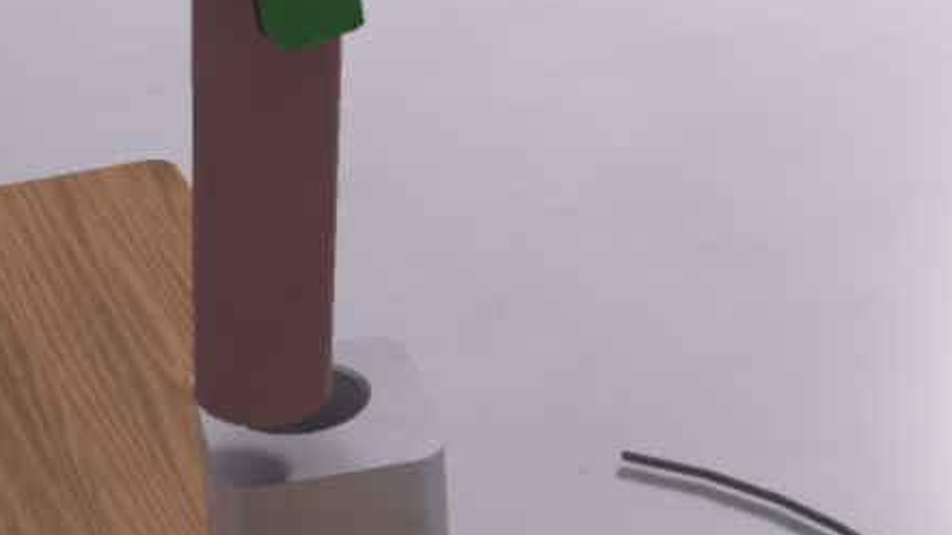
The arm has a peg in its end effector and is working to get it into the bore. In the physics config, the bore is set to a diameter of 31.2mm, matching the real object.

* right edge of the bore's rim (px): (366, 390)
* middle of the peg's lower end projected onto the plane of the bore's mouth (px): (266, 428)
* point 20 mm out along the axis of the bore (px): (292, 323)
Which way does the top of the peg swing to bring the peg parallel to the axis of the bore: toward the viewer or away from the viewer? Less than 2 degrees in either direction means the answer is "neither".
away
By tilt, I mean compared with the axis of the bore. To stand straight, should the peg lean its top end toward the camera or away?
away
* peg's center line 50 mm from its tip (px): (265, 201)
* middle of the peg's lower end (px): (262, 388)
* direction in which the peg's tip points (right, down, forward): [-0.17, 0.85, 0.50]
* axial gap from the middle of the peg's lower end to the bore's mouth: 10.8 mm
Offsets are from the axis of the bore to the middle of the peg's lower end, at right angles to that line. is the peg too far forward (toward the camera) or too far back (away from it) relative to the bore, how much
too far forward, 12.7 mm
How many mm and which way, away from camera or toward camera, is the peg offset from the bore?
12.7 mm toward the camera.
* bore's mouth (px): (298, 396)
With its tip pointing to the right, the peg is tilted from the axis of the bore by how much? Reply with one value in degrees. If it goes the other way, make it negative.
-5
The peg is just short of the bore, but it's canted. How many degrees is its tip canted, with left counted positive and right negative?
+5°
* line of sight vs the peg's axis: 55 degrees
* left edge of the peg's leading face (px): (193, 391)
